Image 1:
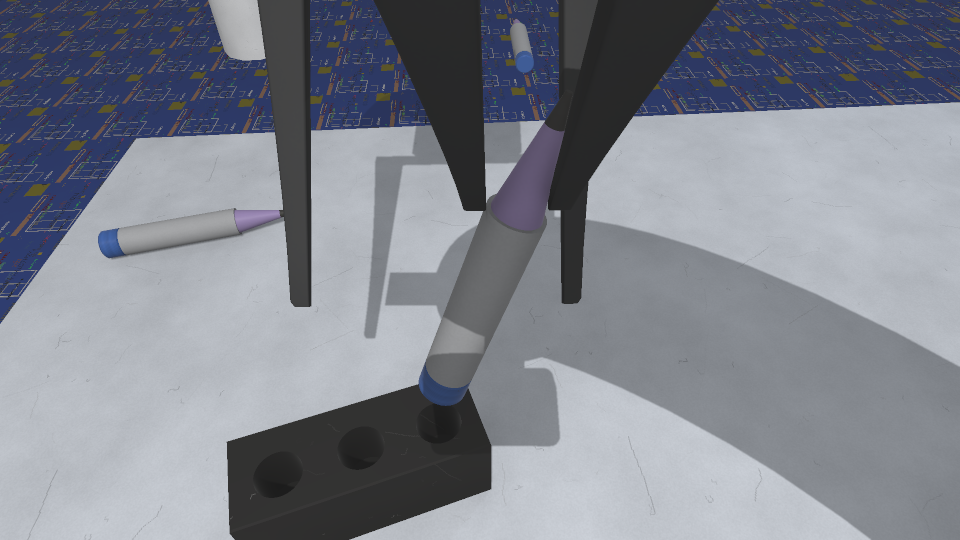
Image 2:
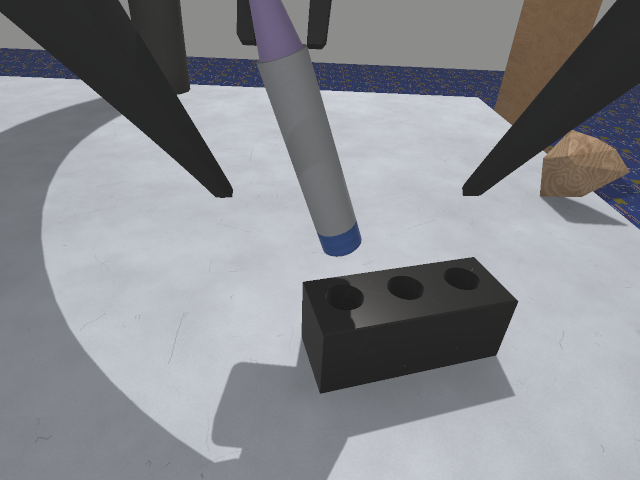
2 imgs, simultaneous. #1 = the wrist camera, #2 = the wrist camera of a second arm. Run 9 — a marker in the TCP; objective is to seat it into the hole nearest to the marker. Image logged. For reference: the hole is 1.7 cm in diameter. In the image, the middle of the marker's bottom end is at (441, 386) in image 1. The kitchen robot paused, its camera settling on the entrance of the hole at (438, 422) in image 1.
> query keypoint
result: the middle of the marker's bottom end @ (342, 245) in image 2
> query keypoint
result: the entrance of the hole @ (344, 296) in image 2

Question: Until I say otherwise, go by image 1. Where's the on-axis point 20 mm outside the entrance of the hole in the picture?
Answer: (434, 392)
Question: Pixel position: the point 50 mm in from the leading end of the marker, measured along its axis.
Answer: (486, 282)
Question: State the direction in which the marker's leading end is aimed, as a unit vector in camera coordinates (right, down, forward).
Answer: [-0.30, 0.72, 0.63]
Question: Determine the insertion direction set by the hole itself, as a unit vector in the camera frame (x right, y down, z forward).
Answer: [0.02, 0.72, 0.70]
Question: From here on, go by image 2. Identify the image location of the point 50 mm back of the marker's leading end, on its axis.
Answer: (305, 130)
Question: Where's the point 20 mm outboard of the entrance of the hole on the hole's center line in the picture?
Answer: (348, 260)
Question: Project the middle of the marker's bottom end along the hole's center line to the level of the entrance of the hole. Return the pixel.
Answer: (338, 293)
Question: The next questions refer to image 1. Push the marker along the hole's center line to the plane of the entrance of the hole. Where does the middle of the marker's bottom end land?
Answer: (446, 426)
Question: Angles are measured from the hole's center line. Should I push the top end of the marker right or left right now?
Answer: Left
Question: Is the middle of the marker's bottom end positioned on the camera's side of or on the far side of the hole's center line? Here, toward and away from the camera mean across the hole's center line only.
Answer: Camera's side
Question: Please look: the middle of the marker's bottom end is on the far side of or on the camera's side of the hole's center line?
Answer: Camera's side
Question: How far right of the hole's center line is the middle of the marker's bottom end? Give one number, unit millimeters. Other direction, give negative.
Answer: 2.6
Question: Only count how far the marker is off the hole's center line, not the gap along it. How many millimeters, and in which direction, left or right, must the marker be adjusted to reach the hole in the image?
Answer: 2.6 mm, left
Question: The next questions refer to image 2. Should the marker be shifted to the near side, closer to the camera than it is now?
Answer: Yes
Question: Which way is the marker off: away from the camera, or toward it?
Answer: away
